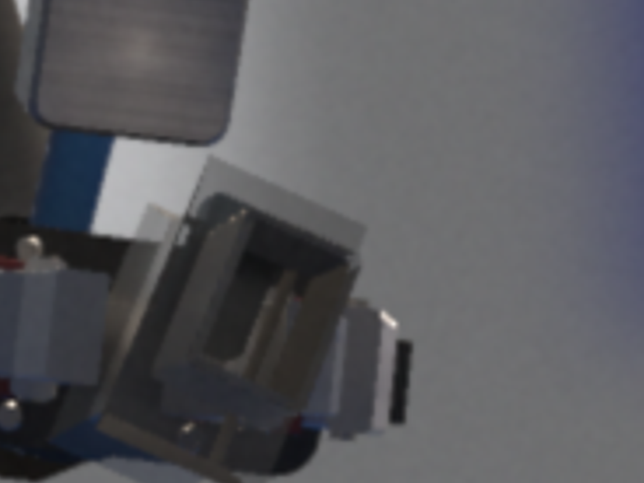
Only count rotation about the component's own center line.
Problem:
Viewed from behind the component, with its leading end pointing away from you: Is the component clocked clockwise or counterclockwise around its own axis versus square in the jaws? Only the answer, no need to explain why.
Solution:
Counterclockwise

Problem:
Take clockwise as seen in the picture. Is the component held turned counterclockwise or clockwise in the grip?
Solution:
Clockwise

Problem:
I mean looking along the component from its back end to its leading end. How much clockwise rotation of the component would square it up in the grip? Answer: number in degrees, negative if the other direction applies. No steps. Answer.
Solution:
17

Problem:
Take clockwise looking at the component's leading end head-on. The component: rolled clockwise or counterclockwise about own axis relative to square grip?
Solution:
Clockwise
